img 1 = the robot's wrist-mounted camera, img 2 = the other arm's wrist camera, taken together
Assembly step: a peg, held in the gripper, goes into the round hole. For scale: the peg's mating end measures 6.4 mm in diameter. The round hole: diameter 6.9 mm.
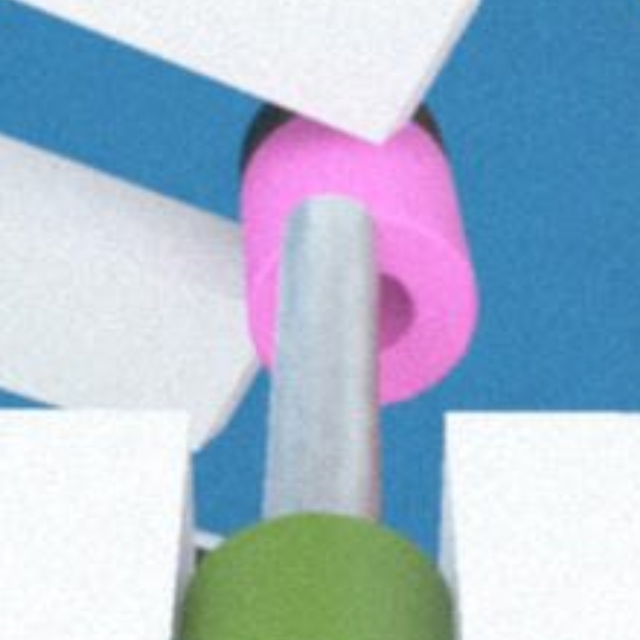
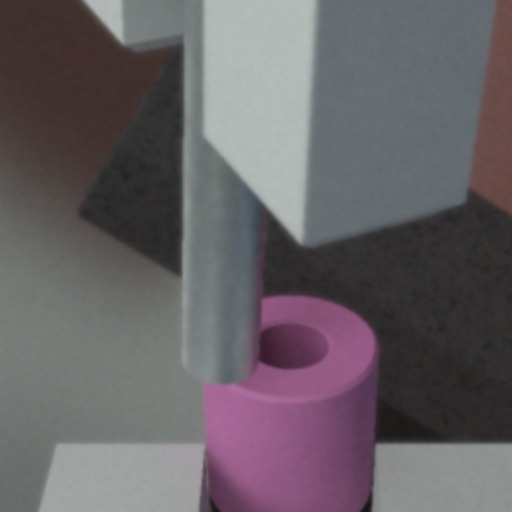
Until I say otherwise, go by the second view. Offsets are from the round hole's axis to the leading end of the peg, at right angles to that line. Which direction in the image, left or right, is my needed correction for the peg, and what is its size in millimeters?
Right, 6 mm

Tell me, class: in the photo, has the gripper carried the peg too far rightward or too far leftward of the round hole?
It has carried it too far leftward.

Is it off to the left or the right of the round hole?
left

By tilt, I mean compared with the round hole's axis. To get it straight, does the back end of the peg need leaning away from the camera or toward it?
Away from the camera

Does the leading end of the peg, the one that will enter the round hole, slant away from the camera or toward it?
away

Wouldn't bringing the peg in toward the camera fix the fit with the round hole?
No

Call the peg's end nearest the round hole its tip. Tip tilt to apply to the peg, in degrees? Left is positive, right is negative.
-3°

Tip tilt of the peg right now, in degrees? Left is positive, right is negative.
+3°

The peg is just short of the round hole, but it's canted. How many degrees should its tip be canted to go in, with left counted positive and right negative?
-3°
